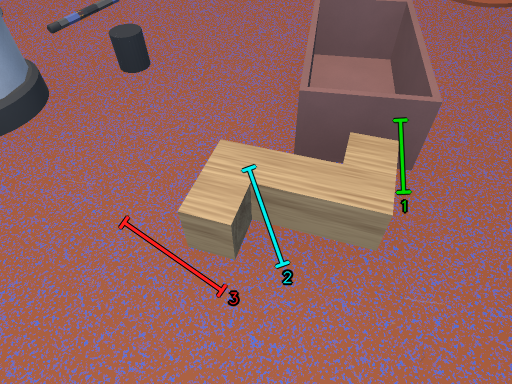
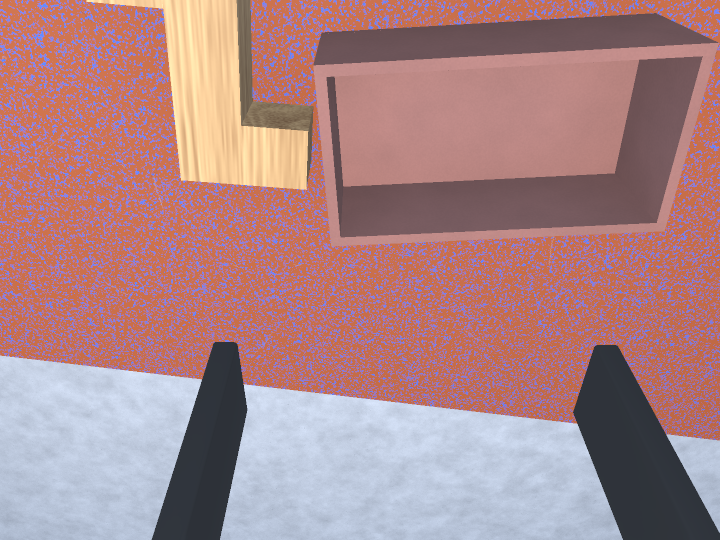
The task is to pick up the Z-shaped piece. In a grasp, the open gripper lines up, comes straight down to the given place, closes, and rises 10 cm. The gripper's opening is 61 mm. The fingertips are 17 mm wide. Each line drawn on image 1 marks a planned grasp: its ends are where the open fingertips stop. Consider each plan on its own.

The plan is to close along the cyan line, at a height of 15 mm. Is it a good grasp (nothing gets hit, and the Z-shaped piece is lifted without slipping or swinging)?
No.

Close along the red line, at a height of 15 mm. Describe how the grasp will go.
The fingers miss it, and close on air.
